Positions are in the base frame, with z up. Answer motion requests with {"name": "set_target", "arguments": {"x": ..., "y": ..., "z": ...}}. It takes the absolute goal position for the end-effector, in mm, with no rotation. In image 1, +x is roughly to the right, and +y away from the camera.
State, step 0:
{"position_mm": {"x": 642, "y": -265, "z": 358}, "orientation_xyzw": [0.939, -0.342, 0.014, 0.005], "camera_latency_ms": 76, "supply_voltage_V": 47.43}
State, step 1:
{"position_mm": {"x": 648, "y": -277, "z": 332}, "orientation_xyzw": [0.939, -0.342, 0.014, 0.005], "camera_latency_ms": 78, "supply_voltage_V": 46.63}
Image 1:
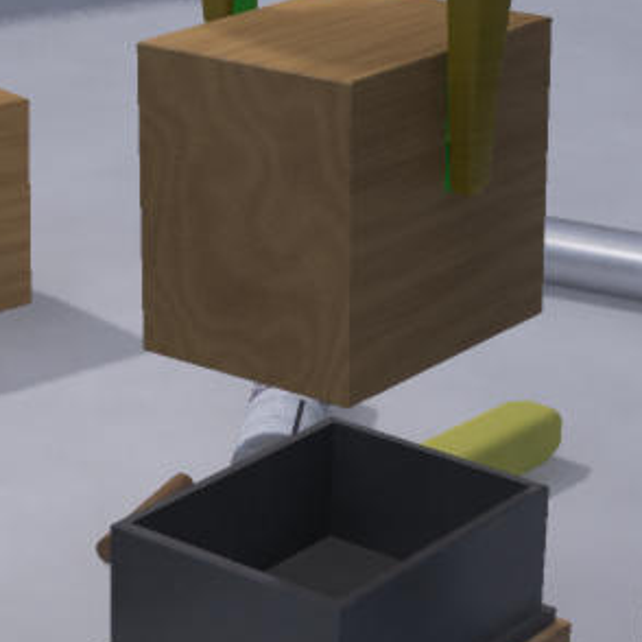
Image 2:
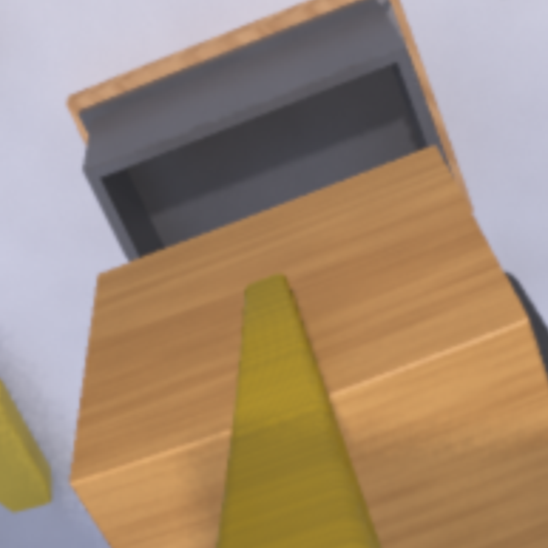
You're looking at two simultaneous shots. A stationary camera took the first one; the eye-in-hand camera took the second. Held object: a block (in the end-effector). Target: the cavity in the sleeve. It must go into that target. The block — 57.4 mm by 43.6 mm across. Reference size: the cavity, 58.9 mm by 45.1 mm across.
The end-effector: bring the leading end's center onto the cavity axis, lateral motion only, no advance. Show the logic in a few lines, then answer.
Now at {"x": 648, "y": -277, "z": 332}
Move by {"x": -1, "y": 1, "z": 0}
x: 648 - 1 = 647
y: -277 + 1 = -276
z: 332 + 0 = 332
So: {"name": "set_target", "arguments": {"x": 647, "y": -276, "z": 332}}
